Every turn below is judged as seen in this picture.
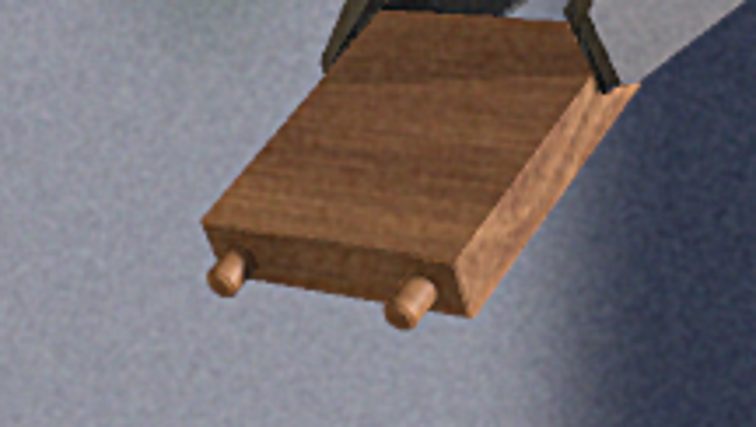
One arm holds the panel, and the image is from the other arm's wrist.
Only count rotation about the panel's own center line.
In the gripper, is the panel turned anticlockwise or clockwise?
clockwise

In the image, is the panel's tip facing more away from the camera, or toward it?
toward

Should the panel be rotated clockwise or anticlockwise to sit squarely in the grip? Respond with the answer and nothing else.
anticlockwise
